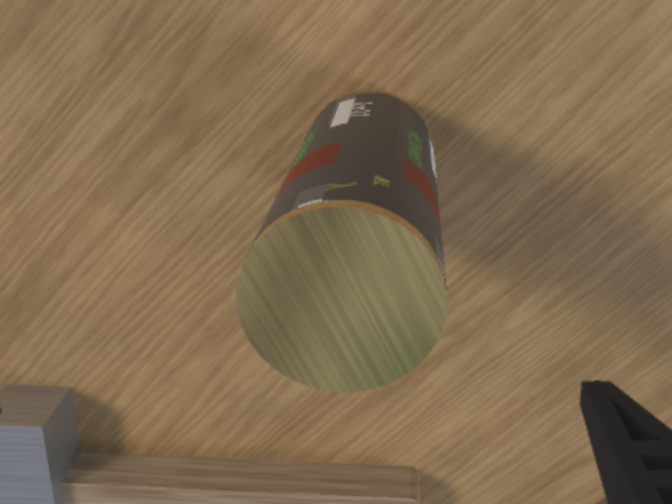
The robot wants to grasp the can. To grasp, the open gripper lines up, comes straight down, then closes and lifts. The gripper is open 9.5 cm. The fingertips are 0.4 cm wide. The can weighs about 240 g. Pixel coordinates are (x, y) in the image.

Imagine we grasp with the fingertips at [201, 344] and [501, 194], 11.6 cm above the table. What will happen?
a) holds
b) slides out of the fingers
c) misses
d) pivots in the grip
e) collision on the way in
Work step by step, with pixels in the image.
Way in: clear.
The fingers overlap it by 1.8 cm from their tips.
Width at the pads: 5.2 cm
Once gripped, the pads press on it head-on.
Weight: about 240 g
Center of mass: [359, 209], 0.2 cm horizontally from the middle of where it's gripped
The pads can hold that.
Answer: a
